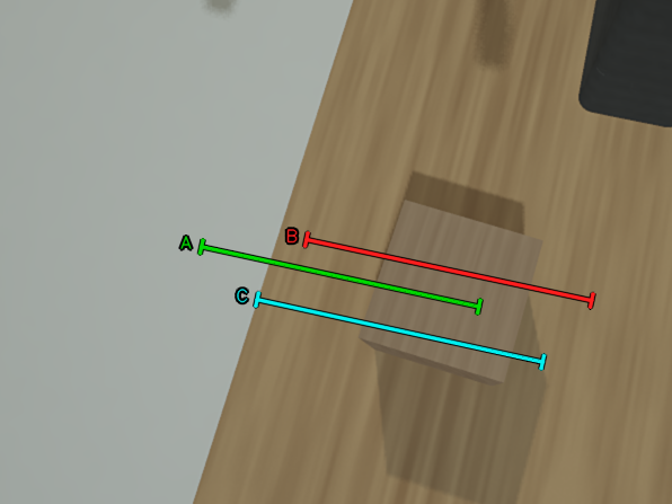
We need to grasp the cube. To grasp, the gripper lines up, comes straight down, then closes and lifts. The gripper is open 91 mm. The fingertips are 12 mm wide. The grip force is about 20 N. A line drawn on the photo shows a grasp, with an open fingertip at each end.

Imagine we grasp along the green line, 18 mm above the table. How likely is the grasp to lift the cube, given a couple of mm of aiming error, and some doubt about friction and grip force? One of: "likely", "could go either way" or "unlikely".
unlikely
